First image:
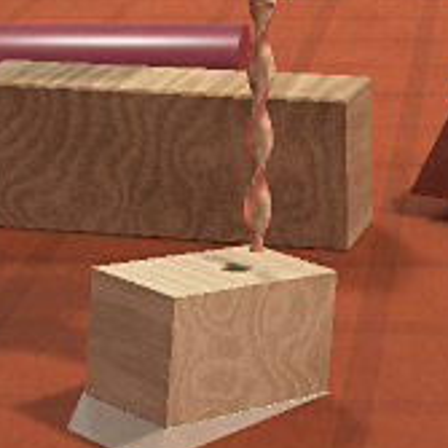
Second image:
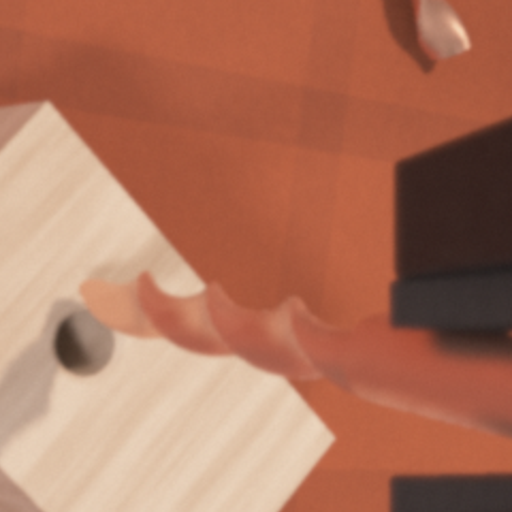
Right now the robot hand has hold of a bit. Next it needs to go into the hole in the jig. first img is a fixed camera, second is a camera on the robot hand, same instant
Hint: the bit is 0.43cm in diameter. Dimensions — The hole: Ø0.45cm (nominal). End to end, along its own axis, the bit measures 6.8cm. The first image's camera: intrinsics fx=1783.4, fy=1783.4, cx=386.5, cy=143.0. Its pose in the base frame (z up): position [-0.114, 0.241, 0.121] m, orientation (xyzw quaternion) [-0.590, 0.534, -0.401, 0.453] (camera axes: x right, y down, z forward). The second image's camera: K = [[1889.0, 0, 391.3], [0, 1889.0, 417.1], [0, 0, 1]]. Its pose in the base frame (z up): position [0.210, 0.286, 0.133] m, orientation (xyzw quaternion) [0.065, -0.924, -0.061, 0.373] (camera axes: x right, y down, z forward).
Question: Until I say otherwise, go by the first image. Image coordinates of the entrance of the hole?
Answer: (234, 267)

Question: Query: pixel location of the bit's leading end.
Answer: (256, 251)

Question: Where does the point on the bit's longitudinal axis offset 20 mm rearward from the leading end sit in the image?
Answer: (259, 120)

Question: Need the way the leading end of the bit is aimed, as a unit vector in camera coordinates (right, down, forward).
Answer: [-0.02, 1.00, 0.01]

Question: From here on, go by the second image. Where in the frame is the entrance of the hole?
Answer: (88, 343)

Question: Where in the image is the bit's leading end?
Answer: (108, 296)

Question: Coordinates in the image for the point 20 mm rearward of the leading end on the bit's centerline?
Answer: (232, 324)

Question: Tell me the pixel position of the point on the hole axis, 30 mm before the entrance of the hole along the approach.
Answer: (360, 364)

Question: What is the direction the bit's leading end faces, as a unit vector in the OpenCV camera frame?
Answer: [-0.47, -0.13, 0.87]

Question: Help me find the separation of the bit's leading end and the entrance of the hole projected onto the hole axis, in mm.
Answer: 3

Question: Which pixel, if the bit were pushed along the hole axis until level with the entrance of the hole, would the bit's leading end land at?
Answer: (87, 296)

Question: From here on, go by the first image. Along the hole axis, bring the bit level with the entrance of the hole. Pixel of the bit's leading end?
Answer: (255, 269)

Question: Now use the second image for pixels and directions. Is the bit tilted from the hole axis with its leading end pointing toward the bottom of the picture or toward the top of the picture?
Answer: Up

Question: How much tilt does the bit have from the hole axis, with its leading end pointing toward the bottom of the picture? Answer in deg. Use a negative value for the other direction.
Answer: -4

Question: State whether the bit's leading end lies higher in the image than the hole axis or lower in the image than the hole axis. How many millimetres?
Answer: 3 mm higher

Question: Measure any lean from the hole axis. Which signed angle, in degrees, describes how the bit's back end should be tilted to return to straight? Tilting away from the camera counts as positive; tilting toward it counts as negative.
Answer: +9°

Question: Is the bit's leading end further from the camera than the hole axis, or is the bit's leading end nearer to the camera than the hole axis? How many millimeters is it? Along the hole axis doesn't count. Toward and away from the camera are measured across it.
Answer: 0 mm

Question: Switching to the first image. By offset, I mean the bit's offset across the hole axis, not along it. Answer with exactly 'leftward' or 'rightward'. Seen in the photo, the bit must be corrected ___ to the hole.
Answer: leftward
